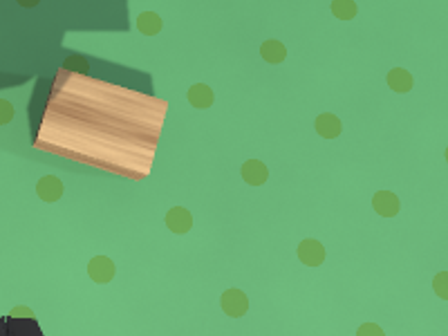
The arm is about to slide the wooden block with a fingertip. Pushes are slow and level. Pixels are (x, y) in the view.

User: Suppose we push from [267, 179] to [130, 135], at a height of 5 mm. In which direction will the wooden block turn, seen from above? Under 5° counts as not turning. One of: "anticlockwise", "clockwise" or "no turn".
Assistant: no turn
